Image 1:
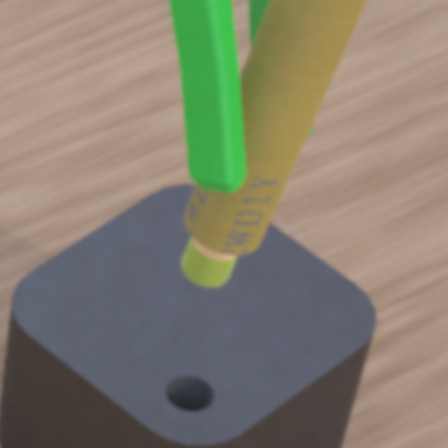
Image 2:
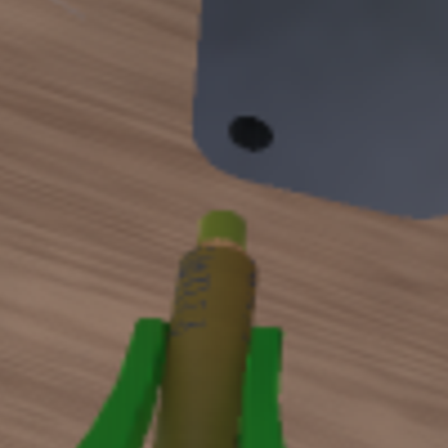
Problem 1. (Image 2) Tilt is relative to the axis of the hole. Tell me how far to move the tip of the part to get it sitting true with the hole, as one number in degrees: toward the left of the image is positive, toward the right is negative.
-9°

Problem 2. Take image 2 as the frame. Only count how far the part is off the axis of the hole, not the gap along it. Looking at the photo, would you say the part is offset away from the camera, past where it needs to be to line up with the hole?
No

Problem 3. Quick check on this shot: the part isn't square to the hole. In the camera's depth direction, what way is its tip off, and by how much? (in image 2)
Toward the camera, 4°
